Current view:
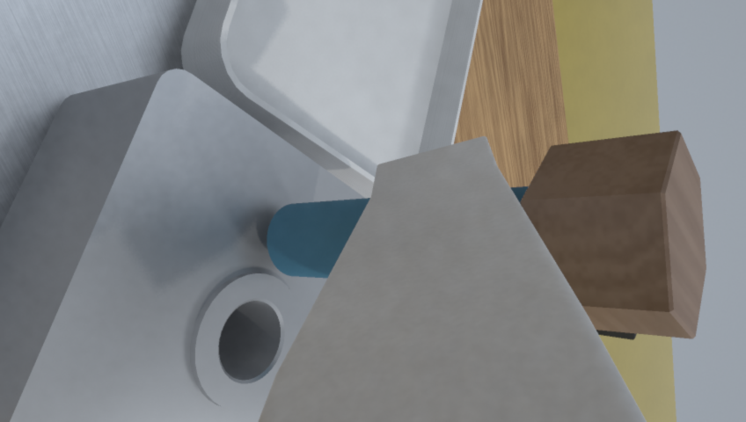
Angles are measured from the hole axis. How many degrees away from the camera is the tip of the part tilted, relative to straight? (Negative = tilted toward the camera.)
3°

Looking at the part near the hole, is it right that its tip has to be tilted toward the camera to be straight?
Yes

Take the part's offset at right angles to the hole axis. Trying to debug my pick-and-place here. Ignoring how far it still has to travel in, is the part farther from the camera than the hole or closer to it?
Farther

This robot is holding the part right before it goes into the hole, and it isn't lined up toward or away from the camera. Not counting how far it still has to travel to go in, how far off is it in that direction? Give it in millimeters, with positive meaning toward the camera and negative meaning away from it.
-5 mm

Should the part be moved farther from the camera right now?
No

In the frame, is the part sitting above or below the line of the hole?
Above

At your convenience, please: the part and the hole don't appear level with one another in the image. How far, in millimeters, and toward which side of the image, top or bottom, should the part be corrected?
Toward the bottom, 30 mm

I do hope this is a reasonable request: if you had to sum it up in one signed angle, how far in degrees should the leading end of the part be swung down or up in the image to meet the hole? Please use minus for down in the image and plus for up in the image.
+3°

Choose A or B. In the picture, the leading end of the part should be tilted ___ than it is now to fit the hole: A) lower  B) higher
B

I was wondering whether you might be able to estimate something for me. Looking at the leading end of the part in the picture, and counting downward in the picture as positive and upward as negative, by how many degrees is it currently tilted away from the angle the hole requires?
+3°
